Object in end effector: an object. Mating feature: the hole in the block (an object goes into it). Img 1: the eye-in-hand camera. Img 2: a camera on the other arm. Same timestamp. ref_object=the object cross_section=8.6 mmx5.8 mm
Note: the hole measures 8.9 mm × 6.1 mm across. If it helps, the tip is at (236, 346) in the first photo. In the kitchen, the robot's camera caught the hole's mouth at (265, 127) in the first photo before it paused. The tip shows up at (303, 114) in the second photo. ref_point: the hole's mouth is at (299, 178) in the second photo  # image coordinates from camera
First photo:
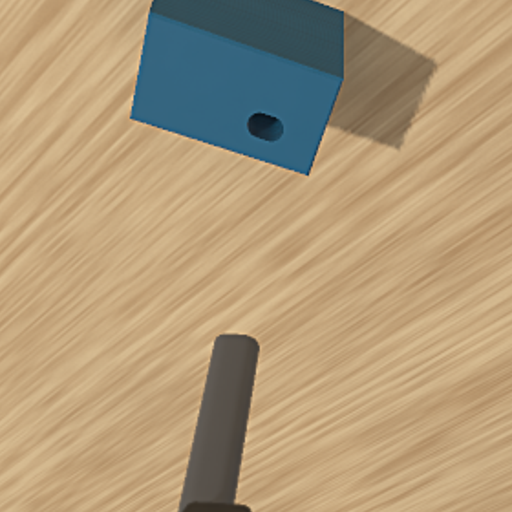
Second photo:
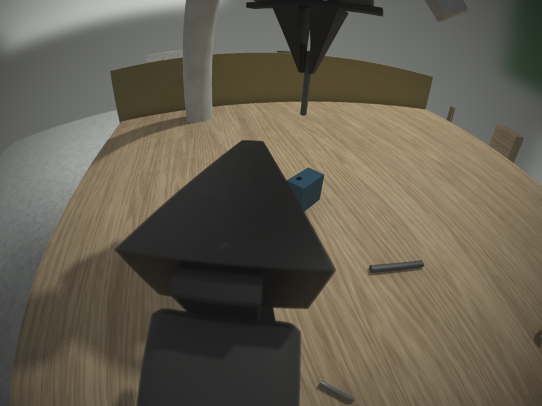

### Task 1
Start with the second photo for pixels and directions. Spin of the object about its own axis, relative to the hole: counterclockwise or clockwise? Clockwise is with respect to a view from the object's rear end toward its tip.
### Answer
Counterclockwise

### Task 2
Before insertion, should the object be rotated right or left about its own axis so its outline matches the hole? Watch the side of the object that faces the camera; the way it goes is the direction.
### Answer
Left

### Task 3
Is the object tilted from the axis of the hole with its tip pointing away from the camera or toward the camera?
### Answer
Toward

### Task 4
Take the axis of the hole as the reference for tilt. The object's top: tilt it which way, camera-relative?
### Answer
Toward the camera.

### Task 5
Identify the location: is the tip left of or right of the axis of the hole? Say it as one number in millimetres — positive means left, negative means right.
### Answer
+2.7

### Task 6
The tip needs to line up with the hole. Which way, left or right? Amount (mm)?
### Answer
Right, 2.7 mm

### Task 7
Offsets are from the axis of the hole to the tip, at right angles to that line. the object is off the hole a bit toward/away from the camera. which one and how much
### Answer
away, 2.0 mm

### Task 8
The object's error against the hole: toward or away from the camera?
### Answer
Away

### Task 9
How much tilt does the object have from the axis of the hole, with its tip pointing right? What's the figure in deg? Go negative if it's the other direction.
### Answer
-1

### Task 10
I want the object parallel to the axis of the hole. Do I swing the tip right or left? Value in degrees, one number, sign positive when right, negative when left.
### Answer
+1
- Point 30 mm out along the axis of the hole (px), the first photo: (257, 193)
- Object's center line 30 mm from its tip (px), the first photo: (214, 462)
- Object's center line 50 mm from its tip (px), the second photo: (308, 67)
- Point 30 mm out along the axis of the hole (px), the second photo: (301, 156)
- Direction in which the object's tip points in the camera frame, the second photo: [-0.05, 0.81, 0.59]
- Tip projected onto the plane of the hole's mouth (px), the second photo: (297, 177)
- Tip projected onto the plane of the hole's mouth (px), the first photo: (260, 140)
